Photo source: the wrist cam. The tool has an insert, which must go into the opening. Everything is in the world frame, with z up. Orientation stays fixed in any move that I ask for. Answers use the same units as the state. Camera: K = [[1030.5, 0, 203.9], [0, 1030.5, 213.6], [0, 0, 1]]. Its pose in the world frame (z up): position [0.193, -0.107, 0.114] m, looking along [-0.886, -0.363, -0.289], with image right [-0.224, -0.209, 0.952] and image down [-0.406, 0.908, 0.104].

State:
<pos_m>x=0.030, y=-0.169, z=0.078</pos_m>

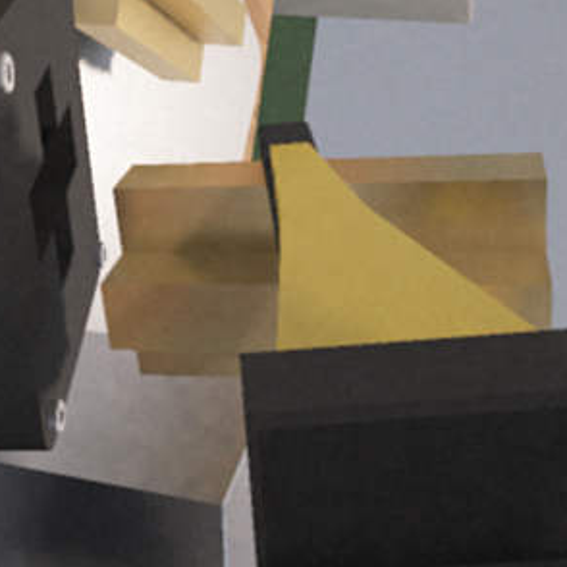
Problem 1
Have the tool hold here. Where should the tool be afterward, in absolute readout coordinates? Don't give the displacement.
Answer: x=0.030, y=-0.169, z=0.078
